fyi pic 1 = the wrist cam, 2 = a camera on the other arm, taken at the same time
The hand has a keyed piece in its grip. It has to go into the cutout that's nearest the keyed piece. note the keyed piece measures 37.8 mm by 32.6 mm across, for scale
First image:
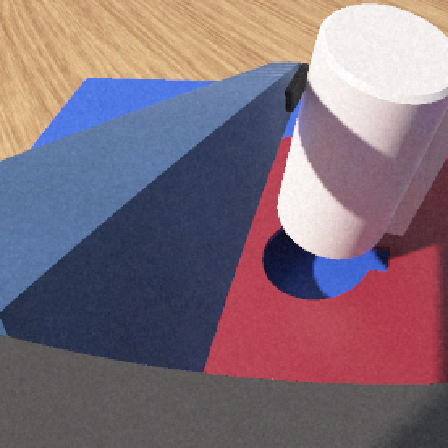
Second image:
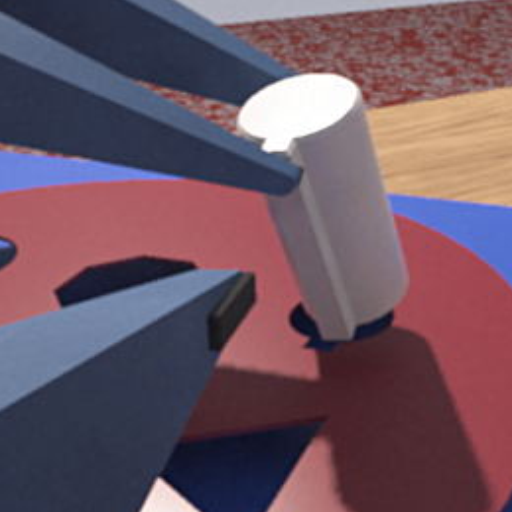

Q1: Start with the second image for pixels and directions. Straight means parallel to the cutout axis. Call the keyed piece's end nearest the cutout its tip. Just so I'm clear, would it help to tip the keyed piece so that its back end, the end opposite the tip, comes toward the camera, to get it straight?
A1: No
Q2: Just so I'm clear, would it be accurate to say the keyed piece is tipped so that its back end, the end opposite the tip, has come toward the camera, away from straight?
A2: Yes
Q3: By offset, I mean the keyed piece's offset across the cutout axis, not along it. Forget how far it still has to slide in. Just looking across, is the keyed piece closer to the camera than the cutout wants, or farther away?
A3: closer
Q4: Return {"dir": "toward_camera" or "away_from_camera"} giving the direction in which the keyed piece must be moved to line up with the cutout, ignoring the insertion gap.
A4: {"dir": "away_from_camera"}
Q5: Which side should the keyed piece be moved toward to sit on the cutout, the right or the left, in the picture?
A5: left
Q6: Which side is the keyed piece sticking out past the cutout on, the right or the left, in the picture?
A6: right
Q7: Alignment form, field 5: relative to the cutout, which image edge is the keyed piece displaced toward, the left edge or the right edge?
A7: Right edge
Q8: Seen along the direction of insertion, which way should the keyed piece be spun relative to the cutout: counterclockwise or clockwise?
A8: It should be spun clockwise.
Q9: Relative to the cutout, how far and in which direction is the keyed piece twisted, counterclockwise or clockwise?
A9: It's twisted 3° counterclockwise.
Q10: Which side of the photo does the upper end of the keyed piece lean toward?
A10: The left.
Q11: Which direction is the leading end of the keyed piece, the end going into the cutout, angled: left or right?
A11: right
